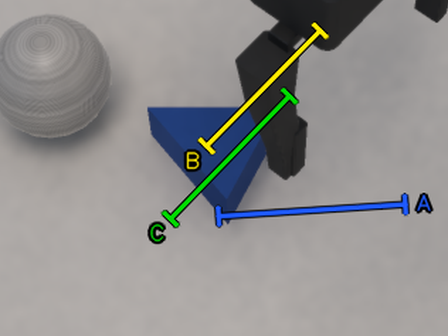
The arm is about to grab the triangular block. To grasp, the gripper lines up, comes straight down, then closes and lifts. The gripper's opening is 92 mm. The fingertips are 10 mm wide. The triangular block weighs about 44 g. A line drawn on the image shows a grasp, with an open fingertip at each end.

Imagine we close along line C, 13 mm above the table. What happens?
It's held firmly, and lifts cleanly.
